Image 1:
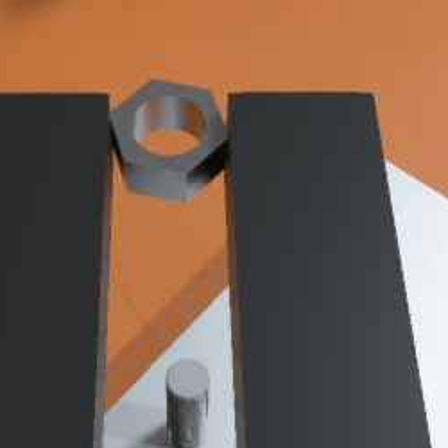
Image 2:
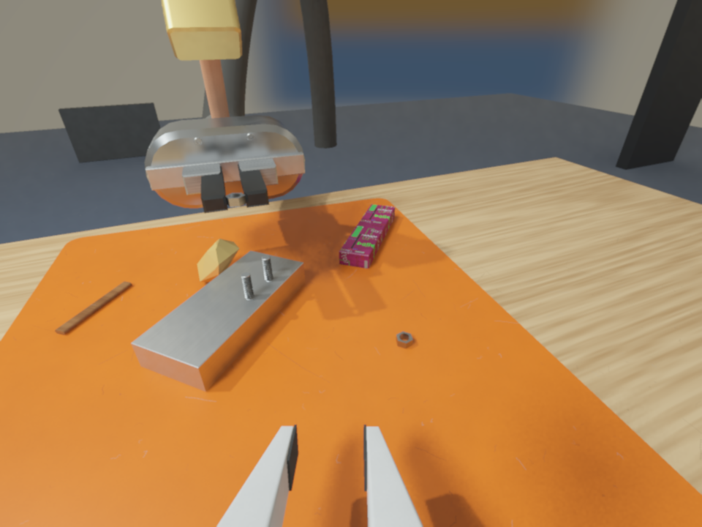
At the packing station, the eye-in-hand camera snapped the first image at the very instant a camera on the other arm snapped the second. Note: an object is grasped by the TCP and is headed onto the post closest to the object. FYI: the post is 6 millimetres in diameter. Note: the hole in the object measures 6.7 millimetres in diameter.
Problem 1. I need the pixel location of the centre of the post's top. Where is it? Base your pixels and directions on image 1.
[188, 378]
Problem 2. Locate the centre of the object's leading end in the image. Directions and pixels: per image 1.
[169, 157]
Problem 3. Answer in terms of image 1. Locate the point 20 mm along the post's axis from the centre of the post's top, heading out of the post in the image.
[190, 303]
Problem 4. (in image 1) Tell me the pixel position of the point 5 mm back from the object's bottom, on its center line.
[168, 125]
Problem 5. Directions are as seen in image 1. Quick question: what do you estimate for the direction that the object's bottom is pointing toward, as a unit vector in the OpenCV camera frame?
[0.01, 0.56, 0.83]
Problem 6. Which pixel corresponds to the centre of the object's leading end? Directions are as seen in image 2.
[236, 204]
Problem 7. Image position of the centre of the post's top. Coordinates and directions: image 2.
[245, 274]
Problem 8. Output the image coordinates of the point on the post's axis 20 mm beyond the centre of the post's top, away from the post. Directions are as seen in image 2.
[240, 247]
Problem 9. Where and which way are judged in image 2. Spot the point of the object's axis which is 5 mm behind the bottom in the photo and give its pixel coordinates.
[235, 195]
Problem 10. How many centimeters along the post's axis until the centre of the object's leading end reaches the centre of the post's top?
4.81 cm
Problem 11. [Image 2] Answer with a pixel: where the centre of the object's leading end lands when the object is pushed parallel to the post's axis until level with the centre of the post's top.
[249, 273]
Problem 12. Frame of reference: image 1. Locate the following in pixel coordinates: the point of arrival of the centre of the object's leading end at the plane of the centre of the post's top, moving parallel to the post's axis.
[169, 378]
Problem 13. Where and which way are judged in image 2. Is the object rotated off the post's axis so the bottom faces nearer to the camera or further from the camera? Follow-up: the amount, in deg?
Nearer, 2 degrees
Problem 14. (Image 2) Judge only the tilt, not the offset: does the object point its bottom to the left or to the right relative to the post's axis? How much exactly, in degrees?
0 degrees
